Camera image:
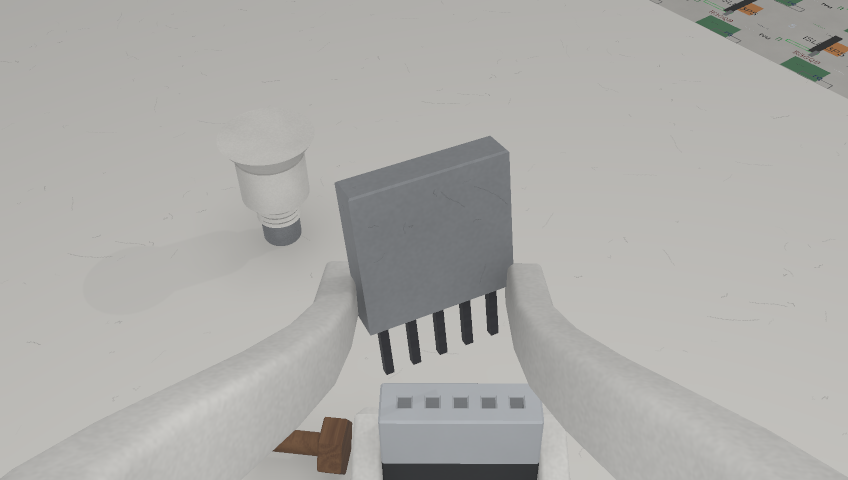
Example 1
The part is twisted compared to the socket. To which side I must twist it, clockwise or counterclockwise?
Clockwise
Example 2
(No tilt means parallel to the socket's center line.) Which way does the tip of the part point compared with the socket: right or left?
Right
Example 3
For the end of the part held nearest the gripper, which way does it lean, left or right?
left
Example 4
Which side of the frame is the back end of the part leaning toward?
Left
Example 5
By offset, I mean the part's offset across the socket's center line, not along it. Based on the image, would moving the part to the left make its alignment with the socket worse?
Yes
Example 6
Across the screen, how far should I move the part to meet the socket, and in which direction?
3.4 mm to the right
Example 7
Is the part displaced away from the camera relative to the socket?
Yes
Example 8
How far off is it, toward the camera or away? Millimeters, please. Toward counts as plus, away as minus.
-3.7 mm
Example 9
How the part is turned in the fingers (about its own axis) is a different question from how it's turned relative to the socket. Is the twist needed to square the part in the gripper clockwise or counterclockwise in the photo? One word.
clockwise
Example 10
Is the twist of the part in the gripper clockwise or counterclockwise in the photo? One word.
counterclockwise
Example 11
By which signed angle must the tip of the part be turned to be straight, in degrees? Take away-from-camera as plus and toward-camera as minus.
+5.9°
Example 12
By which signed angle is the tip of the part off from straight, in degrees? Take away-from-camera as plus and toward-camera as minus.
-5.9°
